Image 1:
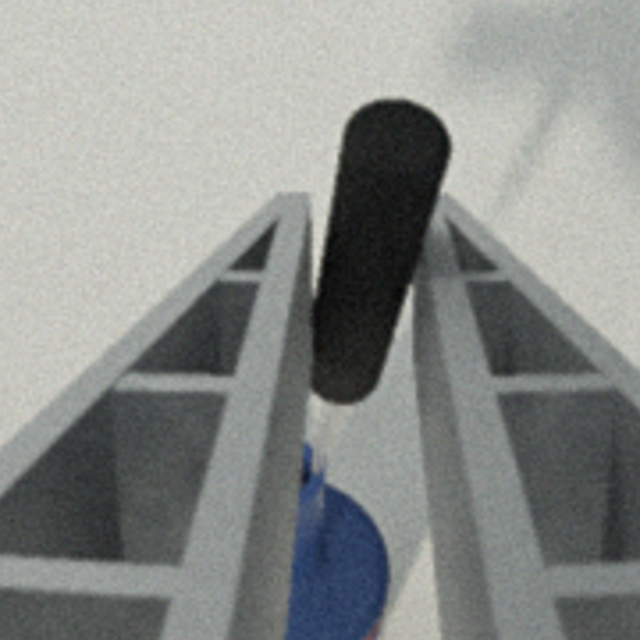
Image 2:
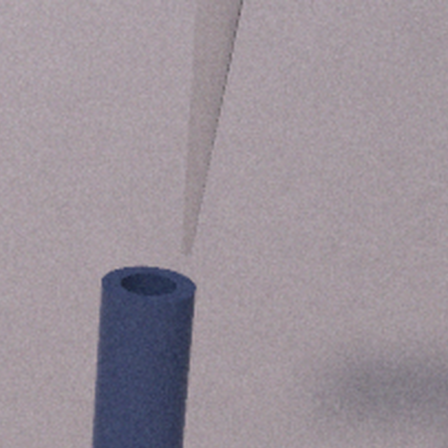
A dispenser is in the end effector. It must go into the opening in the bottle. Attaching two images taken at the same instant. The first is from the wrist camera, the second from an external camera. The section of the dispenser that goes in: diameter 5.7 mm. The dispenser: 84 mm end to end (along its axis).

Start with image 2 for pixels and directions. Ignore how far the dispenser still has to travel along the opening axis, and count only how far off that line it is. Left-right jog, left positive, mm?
3.9 mm
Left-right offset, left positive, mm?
-3.9 mm
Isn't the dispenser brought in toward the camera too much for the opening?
Yes
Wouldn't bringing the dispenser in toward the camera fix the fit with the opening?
No
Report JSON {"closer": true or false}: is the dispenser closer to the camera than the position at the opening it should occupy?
{"closer": true}
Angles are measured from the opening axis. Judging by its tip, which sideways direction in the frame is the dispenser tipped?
Left
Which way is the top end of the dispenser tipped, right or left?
It's tipped right.
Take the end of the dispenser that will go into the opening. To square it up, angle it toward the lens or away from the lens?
Toward the lens
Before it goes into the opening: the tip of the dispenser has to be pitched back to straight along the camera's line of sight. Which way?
Toward the lens
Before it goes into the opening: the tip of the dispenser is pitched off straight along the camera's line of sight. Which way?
Away from the lens
